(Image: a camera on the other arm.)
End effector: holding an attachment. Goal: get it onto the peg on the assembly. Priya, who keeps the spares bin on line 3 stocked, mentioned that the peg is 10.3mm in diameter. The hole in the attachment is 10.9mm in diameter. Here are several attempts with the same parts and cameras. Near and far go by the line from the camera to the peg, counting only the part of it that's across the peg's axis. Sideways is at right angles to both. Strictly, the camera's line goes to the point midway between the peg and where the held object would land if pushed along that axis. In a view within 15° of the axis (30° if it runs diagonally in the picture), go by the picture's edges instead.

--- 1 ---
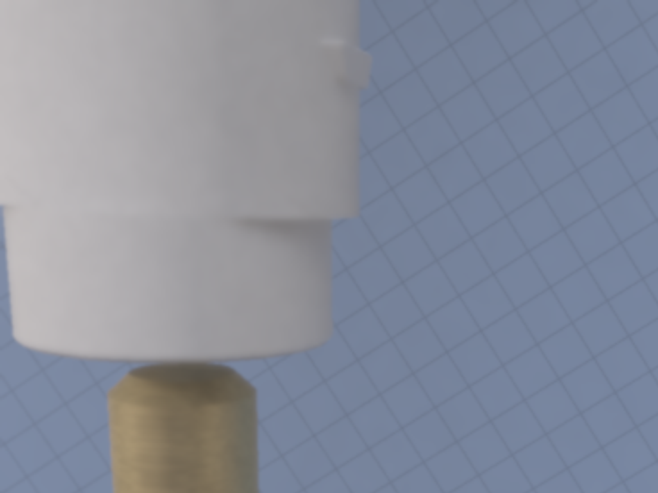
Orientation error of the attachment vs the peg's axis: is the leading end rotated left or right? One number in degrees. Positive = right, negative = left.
0
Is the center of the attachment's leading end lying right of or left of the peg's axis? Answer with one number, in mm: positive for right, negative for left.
0.0
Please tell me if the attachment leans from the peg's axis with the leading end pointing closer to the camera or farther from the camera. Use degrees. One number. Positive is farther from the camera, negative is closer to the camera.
0
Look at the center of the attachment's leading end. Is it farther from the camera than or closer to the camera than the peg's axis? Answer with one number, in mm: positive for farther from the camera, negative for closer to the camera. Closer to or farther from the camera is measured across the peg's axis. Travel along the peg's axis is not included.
0.0
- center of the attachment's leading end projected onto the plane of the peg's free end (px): (182, 371)

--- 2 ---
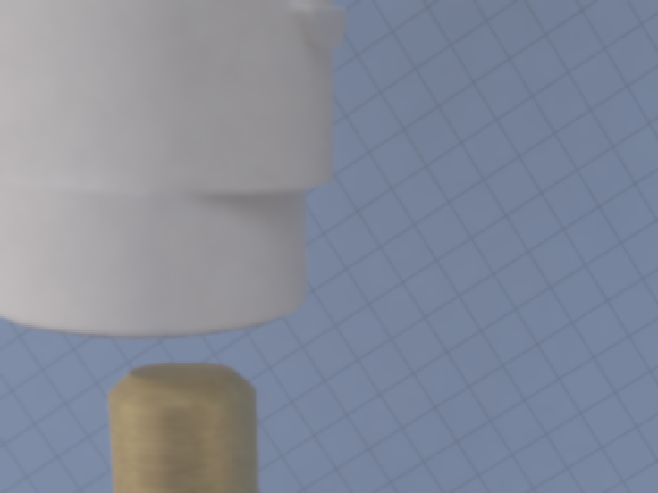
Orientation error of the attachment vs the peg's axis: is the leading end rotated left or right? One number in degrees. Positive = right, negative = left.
1
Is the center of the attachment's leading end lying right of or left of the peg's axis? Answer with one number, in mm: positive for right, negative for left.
-1.8
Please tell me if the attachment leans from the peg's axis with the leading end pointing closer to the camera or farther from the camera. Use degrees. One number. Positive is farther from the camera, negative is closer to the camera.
7
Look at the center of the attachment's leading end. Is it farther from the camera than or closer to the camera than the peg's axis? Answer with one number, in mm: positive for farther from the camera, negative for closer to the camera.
0.7
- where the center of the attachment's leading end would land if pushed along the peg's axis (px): (157, 370)

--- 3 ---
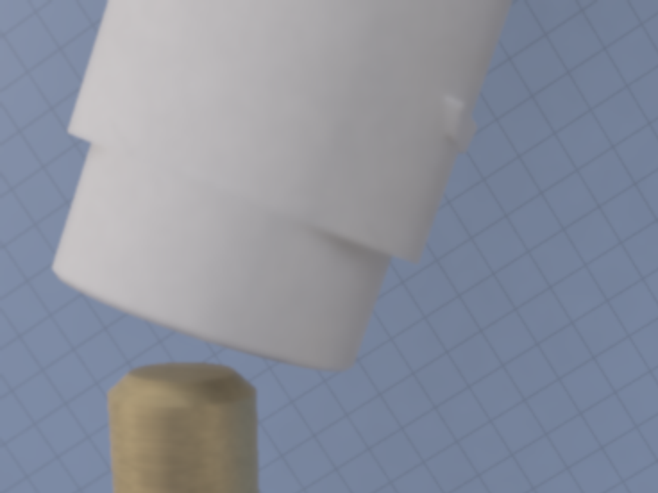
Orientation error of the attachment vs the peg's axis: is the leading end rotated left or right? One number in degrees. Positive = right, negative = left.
-19
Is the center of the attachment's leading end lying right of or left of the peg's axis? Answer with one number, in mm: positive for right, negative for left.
2.0
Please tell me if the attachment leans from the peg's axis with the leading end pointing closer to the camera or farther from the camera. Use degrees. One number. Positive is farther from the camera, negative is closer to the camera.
-1
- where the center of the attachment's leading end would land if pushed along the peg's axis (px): (211, 371)

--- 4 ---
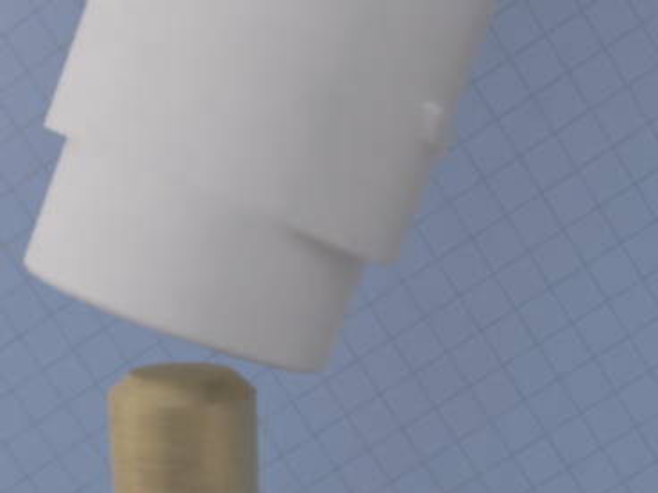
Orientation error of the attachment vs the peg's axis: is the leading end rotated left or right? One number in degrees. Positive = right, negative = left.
-21
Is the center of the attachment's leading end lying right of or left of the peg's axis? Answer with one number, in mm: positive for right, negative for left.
0.1
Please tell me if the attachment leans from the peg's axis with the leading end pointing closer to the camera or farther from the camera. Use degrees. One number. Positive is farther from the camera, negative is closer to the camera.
-1
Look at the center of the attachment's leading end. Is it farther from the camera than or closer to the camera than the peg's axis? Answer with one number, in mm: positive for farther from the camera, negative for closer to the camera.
0.2
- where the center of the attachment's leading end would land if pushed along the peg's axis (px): (184, 371)

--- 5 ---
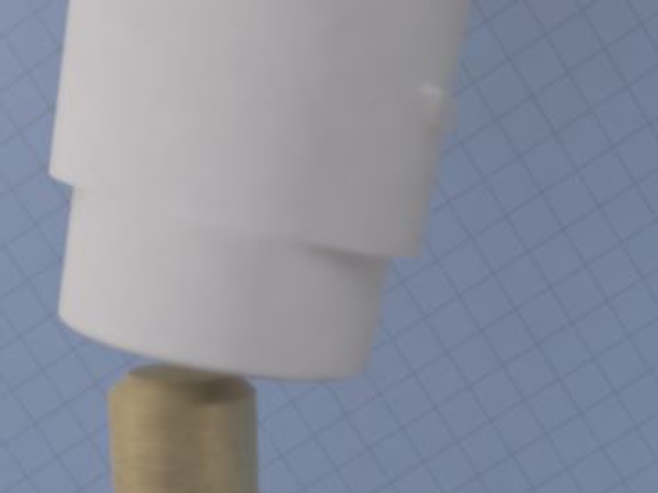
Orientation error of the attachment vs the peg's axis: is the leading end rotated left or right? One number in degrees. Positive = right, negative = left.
-10
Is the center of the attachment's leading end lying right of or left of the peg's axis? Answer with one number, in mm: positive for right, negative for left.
2.7
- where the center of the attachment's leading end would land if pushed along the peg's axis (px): (222, 373)

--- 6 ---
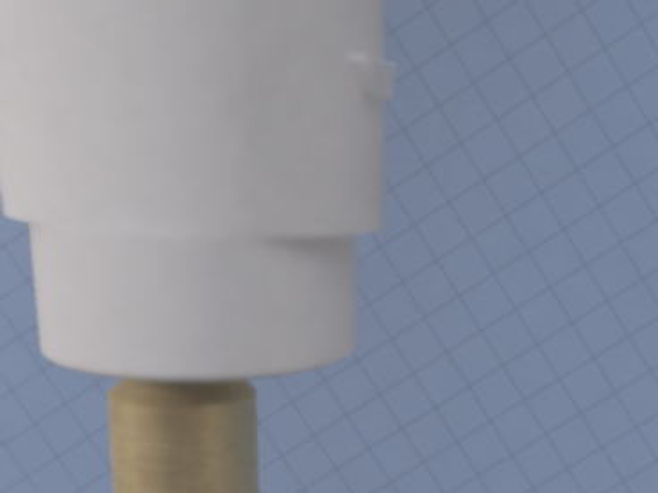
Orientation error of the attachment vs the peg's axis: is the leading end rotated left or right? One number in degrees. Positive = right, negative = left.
1
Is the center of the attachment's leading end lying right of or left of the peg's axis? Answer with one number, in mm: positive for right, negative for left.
1.7
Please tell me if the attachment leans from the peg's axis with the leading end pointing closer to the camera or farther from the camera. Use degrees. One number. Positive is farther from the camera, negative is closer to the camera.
2
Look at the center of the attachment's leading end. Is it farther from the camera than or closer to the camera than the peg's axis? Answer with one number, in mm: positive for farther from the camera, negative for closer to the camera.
-0.7
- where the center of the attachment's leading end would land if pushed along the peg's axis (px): (207, 373)

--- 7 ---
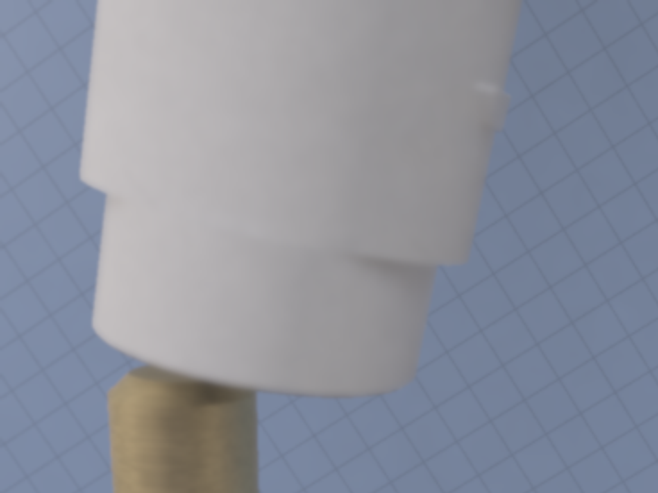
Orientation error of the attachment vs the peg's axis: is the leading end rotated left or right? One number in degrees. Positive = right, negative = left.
-9
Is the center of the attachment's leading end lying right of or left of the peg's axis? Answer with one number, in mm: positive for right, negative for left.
5.4
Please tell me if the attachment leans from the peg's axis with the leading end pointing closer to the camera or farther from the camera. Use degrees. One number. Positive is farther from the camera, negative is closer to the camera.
5
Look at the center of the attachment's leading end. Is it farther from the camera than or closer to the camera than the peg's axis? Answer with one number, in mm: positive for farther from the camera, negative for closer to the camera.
-5.6
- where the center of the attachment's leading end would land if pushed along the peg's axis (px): (262, 386)

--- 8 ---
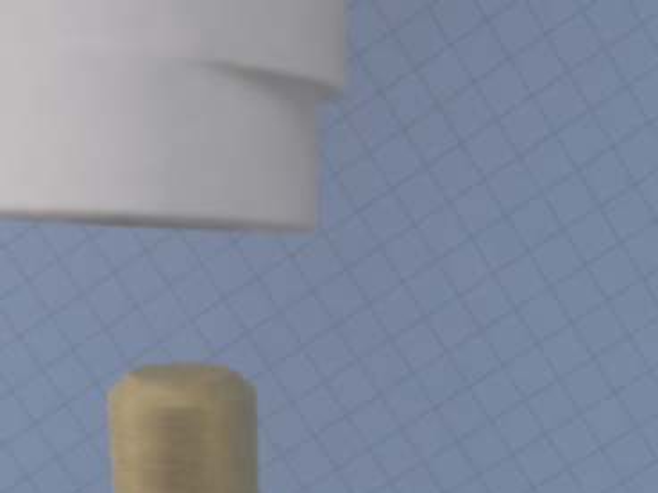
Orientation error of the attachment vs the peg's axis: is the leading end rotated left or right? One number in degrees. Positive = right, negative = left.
-1
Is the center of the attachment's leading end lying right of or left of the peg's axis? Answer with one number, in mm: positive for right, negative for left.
-1.3
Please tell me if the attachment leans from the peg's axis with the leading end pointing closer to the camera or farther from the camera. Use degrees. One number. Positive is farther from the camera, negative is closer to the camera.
-6
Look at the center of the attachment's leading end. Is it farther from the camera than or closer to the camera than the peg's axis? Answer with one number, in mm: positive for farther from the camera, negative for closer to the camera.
-2.9
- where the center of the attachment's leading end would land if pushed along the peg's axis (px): (163, 380)
